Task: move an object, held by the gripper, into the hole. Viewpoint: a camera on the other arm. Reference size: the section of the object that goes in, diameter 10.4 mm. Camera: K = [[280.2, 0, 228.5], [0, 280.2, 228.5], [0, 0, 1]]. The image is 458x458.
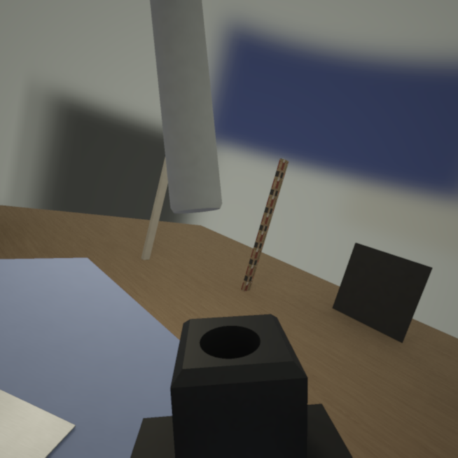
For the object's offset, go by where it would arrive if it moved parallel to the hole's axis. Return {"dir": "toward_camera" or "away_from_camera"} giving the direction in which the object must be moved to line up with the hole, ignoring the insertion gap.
{"dir": "toward_camera"}
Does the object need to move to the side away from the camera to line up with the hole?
No
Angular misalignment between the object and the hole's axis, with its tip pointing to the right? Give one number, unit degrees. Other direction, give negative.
3.3
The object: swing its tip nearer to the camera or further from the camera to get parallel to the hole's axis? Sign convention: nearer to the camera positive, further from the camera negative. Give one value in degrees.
-9.1
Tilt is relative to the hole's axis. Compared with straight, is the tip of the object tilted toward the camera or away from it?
The tip is tilted 9.1° toward the camera.
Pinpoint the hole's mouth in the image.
(230, 340)
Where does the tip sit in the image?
(197, 210)
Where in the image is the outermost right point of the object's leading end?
(220, 208)
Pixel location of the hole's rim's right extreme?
(260, 338)
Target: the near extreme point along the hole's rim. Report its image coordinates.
(232, 358)
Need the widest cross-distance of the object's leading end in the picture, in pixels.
46
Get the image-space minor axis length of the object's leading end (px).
4
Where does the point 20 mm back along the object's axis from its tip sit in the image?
(187, 112)
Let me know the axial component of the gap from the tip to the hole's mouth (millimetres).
27
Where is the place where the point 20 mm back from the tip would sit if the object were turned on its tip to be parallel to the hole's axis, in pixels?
(191, 106)
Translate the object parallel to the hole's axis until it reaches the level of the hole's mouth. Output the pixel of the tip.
(203, 334)
